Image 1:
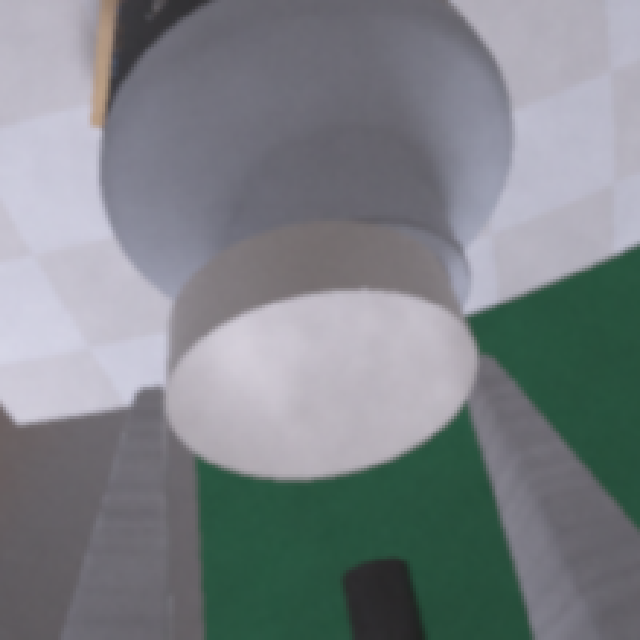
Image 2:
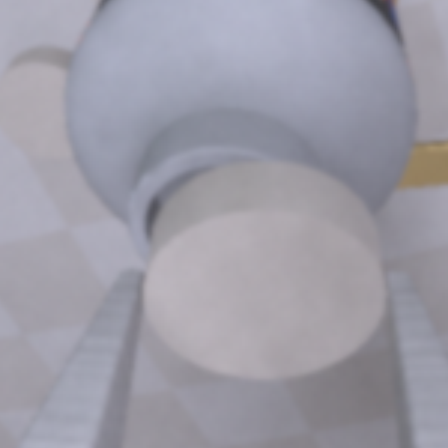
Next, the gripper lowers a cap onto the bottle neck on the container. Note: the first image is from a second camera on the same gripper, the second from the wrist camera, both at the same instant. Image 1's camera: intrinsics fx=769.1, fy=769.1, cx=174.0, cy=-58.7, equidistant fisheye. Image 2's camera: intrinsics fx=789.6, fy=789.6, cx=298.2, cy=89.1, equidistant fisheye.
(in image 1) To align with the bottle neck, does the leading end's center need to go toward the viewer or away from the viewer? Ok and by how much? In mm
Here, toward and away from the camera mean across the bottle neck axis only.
3.4 mm away
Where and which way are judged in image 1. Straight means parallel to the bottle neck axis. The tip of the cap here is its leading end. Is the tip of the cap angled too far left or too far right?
Too far right
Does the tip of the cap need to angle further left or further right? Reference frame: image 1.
Further left
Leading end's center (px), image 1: (312, 327)
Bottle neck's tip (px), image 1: (354, 314)
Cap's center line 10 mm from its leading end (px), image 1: (321, 380)
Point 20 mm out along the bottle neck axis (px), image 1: (383, 419)
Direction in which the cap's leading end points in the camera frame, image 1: [0.02, -0.32, 0.95]
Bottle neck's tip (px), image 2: (226, 232)
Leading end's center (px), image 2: (264, 251)
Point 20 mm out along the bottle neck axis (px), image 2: (217, 310)
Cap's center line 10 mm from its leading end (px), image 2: (264, 290)
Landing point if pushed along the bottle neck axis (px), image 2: (264, 239)
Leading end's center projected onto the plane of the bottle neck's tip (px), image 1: (308, 311)
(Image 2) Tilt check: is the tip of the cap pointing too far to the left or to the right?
left
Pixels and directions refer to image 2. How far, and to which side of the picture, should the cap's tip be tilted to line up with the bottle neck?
2° to the right
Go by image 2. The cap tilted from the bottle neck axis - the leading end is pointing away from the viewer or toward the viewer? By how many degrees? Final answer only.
0°
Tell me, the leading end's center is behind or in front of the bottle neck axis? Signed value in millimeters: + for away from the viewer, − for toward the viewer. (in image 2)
+0.9
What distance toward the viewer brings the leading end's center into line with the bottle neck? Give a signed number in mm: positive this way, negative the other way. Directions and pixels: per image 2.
+0.9
